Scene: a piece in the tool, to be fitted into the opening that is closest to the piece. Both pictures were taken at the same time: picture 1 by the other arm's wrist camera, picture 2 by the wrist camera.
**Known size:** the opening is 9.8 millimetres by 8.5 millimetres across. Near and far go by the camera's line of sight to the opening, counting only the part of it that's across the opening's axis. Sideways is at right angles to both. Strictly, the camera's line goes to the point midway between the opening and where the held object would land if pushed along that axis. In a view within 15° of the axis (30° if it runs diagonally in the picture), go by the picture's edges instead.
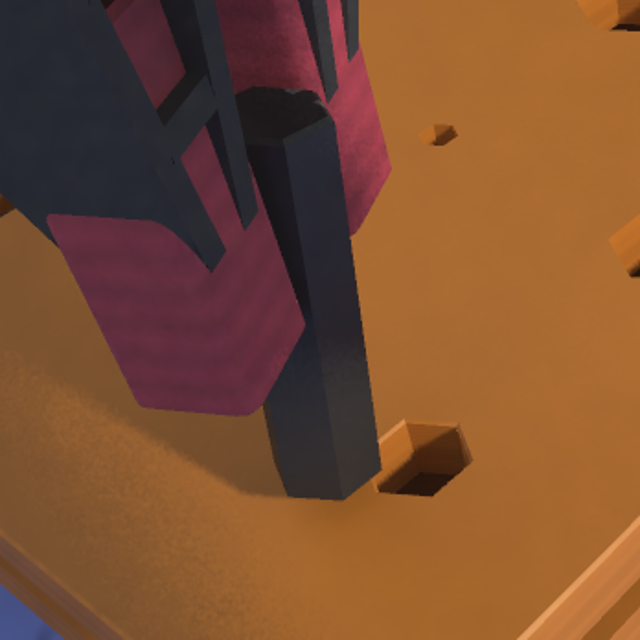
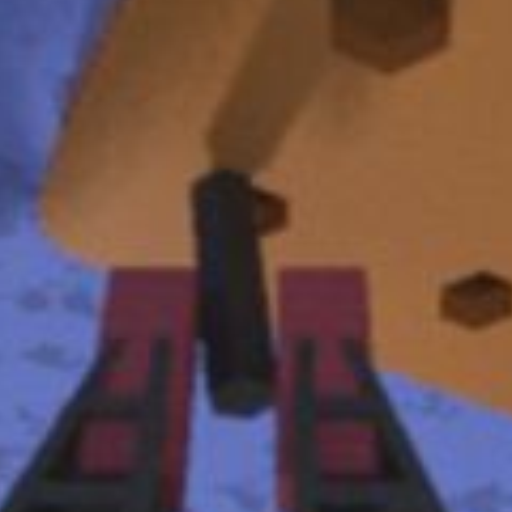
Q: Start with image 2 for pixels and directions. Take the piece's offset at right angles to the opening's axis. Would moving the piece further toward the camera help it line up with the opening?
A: No
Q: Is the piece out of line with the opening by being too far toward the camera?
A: Yes
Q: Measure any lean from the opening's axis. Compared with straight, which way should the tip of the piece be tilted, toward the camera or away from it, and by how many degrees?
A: Away from the camera, 3°
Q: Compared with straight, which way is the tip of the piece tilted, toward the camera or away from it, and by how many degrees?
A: Toward the camera, 3°
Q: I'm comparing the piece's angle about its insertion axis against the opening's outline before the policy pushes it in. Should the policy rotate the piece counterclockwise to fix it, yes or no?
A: No.
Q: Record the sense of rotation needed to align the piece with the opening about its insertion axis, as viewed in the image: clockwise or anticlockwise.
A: clockwise
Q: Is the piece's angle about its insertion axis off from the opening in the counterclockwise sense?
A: Yes.
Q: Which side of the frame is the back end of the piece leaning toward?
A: Right
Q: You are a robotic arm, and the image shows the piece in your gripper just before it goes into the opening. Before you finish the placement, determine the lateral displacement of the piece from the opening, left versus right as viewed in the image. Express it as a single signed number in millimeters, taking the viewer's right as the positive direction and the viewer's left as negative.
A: -5 mm
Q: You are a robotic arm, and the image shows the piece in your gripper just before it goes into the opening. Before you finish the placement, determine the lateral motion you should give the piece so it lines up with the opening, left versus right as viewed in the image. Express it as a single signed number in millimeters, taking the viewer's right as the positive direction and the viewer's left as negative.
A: +5 mm
